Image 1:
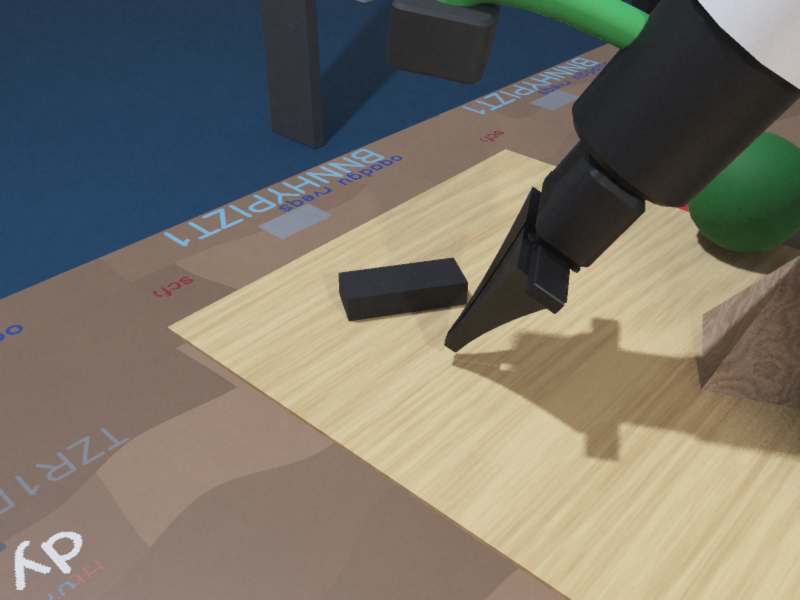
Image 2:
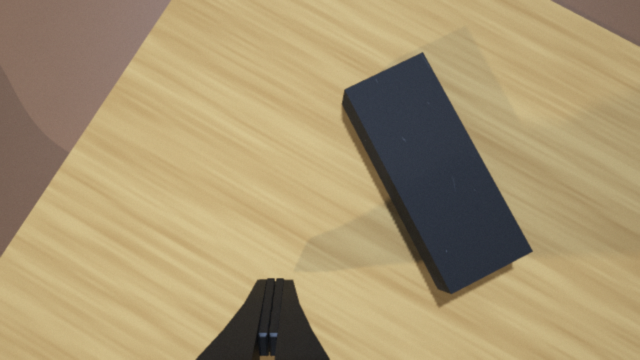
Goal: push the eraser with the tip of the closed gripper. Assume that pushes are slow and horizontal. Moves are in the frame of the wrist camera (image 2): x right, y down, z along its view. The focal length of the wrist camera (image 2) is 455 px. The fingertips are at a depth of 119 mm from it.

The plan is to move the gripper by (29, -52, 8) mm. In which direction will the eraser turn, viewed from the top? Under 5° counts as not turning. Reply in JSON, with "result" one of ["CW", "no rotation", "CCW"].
{"result": "CW"}

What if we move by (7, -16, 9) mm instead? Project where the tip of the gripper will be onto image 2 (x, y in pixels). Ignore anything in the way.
(303, 224)
